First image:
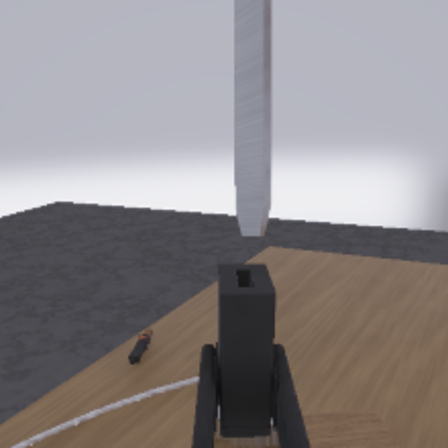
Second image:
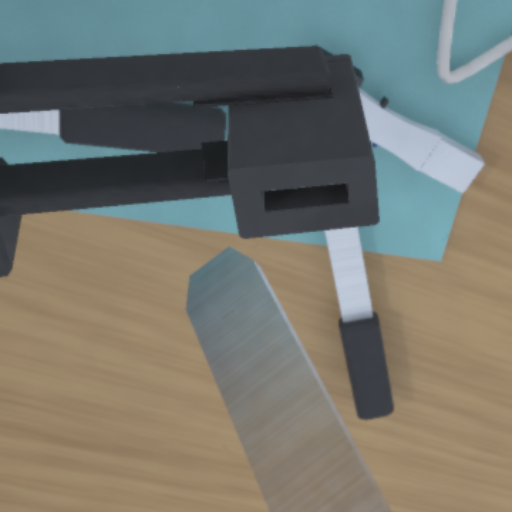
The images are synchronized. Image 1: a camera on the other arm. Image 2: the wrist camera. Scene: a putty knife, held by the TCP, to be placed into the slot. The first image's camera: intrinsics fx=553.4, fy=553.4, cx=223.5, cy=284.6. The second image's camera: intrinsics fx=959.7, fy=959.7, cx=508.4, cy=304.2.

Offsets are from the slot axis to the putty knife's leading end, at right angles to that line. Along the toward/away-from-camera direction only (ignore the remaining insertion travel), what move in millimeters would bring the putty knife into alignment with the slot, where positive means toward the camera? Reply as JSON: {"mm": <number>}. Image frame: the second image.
{"mm": 2}

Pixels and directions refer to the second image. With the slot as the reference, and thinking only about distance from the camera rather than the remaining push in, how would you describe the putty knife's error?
Further from the camera than the target

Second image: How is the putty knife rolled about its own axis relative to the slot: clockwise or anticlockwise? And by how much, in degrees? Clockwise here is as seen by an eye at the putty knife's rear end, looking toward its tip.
Anticlockwise, 28°

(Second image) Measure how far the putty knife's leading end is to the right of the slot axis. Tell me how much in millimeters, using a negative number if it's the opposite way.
-17

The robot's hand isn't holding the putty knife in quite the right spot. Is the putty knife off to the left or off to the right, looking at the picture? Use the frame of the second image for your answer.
It's off to the left.

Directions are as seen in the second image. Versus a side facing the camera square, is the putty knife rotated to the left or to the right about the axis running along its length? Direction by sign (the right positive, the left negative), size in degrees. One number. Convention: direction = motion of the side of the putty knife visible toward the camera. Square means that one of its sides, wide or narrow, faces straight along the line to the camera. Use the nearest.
-17

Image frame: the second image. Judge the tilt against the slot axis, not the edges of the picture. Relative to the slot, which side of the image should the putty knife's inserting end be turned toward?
Right

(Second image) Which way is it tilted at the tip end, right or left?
left
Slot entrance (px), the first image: (244, 277)
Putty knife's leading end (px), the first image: (252, 236)
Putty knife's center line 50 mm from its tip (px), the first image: (252, 35)
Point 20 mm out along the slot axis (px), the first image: (245, 211)
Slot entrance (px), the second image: (306, 198)
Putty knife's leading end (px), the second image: (211, 262)
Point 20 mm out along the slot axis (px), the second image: (313, 258)
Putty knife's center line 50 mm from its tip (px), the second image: (303, 456)
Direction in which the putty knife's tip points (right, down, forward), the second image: [-0.46, -0.56, 0.69]
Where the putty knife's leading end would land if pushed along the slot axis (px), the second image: (212, 209)
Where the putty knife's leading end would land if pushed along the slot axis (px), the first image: (251, 299)

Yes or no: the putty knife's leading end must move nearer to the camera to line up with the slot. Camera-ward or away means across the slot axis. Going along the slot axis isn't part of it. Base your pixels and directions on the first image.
No

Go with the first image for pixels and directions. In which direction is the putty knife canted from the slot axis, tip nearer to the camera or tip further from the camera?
Nearer

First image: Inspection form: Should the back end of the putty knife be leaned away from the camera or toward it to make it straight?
The back end should be leaned 15° toward the camera.
